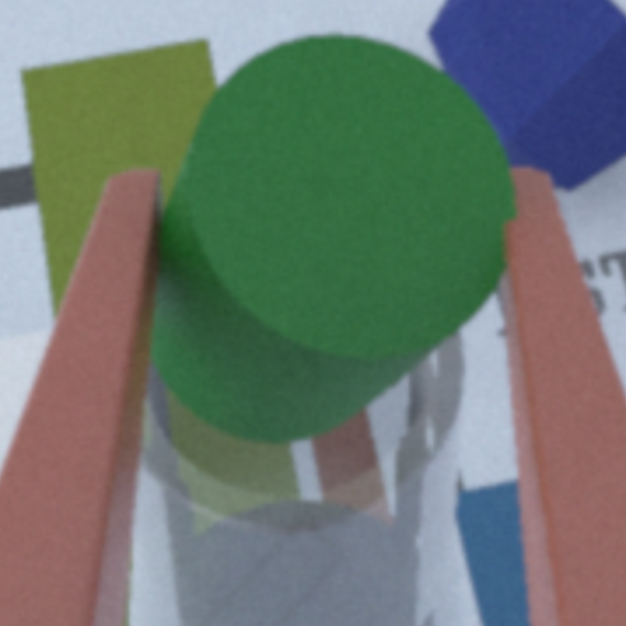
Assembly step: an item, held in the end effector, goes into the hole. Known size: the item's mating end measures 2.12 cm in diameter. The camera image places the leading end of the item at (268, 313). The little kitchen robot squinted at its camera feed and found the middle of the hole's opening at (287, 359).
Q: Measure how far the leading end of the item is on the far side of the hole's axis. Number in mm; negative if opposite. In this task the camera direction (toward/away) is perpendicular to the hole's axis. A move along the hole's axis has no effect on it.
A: -2.0
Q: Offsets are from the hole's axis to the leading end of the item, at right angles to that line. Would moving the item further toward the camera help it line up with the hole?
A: No
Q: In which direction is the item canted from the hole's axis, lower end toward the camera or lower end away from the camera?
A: away
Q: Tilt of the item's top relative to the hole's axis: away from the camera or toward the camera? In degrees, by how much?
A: toward, 10 deg
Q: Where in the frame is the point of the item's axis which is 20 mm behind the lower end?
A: (339, 211)
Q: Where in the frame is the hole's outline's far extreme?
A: (281, 234)
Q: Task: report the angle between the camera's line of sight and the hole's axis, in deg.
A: 28 deg
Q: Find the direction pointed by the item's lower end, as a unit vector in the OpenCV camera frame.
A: [-0.27, 0.55, 0.79]
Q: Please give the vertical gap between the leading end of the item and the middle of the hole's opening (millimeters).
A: 10.8 mm
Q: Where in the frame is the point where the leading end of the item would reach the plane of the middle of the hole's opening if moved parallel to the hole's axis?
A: (272, 384)
